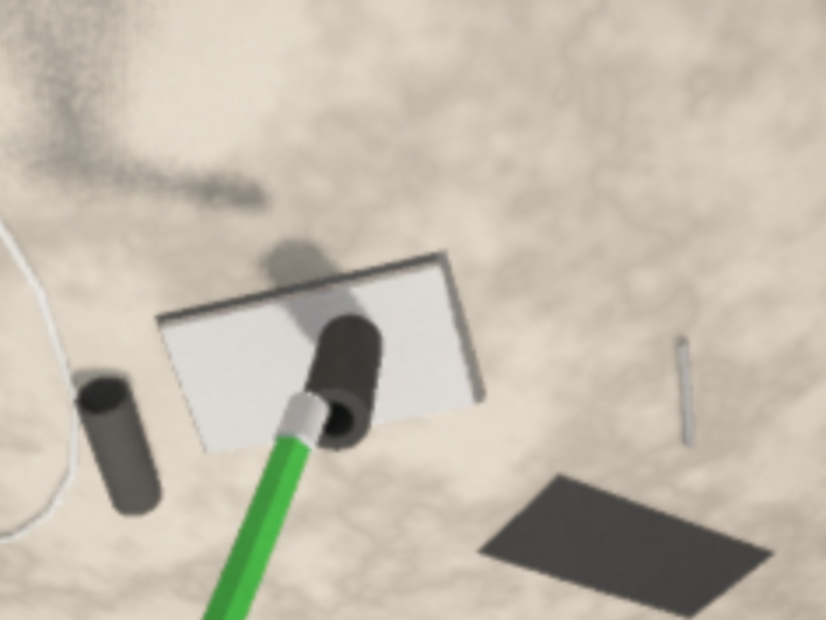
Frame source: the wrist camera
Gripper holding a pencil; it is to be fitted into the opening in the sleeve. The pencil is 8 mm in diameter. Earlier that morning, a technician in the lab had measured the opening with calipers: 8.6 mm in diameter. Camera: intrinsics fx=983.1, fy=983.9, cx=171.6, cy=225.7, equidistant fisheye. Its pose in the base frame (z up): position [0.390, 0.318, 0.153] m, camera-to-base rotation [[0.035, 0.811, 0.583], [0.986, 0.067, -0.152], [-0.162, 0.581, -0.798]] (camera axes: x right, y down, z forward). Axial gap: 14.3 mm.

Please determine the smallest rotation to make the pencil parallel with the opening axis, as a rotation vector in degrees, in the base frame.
[-7, -21, -4]
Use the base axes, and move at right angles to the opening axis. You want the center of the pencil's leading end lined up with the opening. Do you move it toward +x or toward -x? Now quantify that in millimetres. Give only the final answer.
11.7 mm +x
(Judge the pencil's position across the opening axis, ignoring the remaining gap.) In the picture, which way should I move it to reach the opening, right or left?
right
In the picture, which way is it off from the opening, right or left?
left
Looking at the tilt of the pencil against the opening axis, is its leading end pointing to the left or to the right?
right
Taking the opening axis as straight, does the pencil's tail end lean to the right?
no
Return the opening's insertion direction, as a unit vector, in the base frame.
[0.26, 0.10, -0.96]
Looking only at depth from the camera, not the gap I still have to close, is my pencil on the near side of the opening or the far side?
It's on the near side.
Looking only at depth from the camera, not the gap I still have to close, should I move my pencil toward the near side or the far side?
Toward the far side.
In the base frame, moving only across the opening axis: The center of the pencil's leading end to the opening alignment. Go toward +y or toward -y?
+y
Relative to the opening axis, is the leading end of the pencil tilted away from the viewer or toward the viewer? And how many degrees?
22.0° toward
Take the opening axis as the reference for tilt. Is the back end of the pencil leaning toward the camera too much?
No
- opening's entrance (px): (333, 420)
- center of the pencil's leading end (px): (309, 401)
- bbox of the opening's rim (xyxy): [313, 402, 353, 437]
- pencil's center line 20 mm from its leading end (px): (278, 483)
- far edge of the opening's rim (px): (329, 436)
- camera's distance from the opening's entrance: 21.1 cm
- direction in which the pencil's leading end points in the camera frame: [0.37, -0.64, 0.68]
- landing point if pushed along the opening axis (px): (319, 367)
